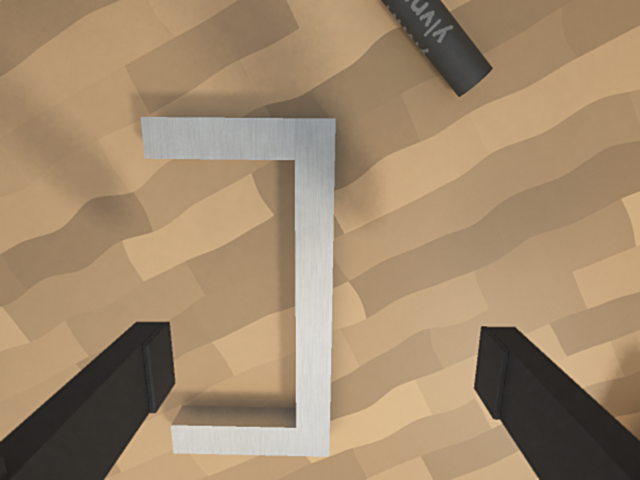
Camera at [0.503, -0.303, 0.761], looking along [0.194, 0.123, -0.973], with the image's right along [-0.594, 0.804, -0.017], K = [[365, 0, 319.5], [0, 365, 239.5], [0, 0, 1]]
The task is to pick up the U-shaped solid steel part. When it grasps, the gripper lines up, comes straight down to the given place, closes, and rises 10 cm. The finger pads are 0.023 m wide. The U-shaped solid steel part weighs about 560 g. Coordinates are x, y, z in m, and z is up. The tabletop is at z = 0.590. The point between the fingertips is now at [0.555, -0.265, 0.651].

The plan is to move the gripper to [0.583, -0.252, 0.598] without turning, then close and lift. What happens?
It's held firmly, and lifts cleanly.

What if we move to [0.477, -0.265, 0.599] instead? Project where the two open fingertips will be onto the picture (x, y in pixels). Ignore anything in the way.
[315, 158] and [551, 160]

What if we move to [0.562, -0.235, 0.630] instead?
[249, 376] and [500, 381]

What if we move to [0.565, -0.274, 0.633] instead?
[159, 332] and [423, 336]

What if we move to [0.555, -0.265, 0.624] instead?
[200, 317] and [449, 320]

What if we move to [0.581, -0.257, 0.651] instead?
[152, 417] and [441, 422]

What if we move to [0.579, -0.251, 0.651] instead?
[170, 421] and [458, 427]
